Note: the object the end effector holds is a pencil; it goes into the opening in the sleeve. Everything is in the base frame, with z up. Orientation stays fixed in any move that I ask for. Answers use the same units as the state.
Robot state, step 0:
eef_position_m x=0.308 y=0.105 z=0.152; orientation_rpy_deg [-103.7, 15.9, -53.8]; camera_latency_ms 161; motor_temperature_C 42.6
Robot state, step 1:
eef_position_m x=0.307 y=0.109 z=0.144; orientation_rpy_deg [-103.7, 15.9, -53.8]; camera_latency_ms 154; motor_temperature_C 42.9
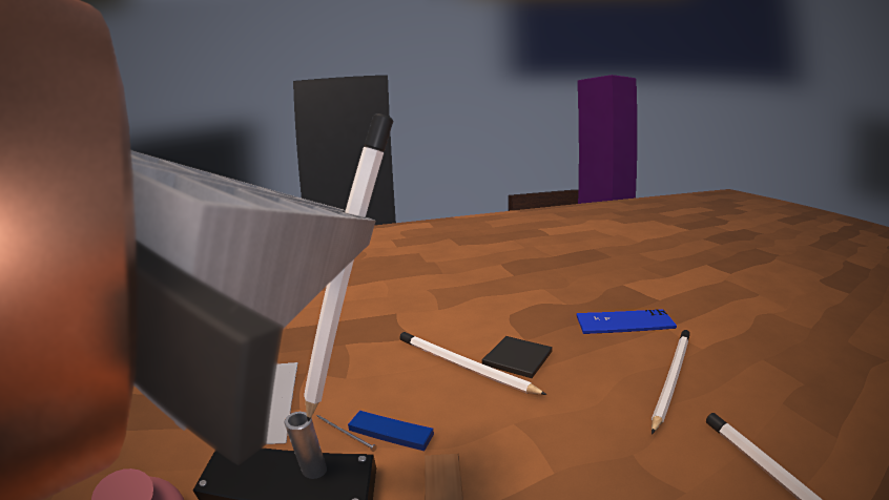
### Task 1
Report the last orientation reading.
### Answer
[-103.7, 15.9, -53.8]
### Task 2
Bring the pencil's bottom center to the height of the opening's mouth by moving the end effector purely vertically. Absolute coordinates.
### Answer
x=0.307 y=0.109 z=0.143
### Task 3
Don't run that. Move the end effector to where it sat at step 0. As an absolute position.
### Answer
x=0.308 y=0.105 z=0.152
